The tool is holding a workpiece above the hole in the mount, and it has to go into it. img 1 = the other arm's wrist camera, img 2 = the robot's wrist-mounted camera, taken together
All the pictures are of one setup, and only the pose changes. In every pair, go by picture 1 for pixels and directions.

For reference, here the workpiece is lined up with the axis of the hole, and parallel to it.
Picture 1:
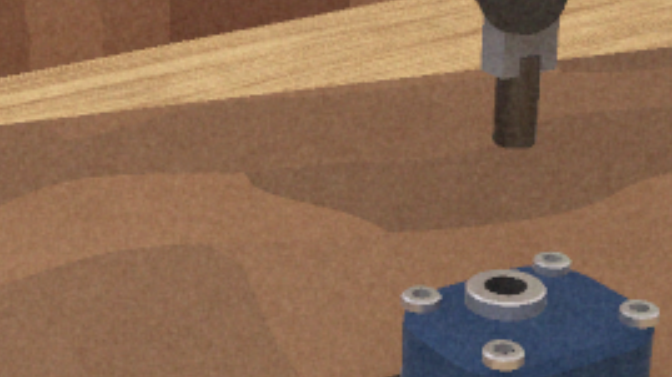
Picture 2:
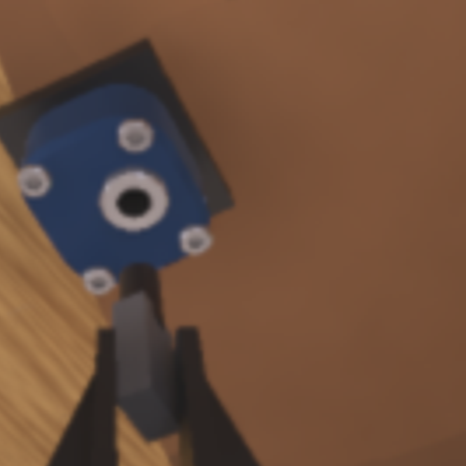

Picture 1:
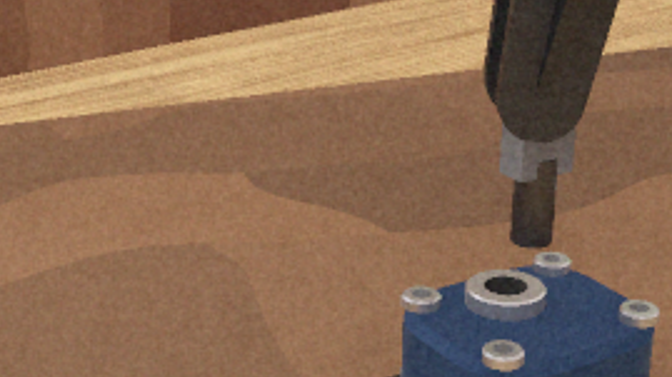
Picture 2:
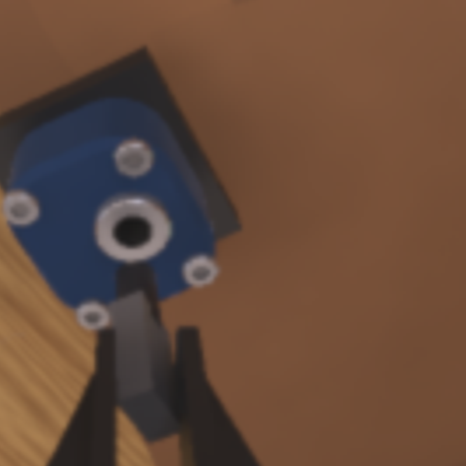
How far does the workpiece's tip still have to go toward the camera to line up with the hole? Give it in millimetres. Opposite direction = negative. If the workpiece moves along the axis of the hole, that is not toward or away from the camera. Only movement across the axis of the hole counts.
0.9

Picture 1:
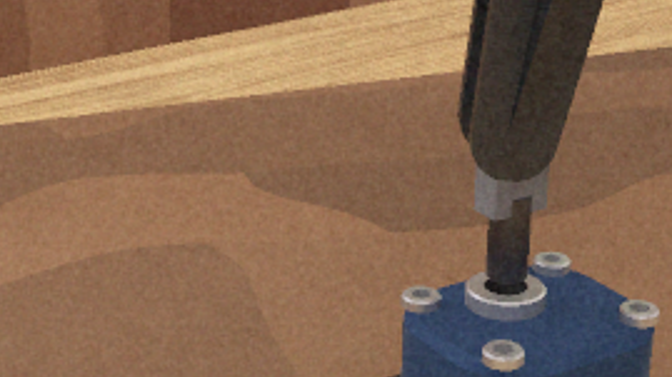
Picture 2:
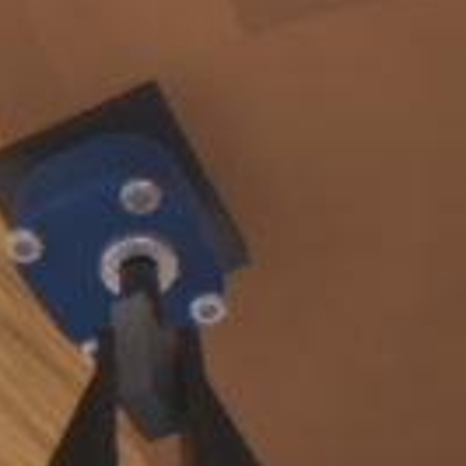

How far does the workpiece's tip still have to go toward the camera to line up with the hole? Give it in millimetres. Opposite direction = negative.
0.0

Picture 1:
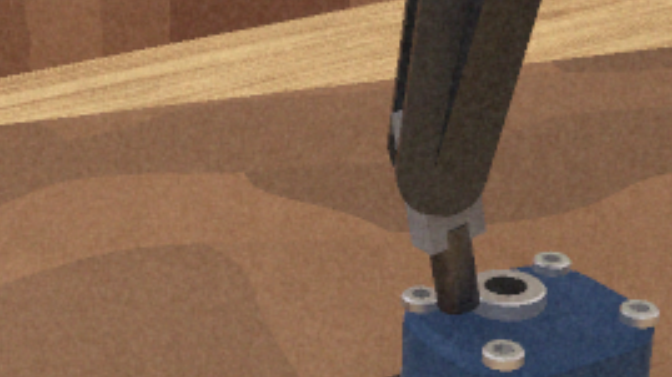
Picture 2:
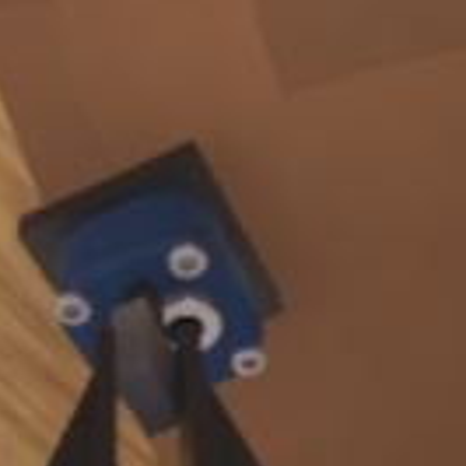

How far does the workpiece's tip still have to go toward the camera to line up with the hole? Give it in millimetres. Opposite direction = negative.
-9.8
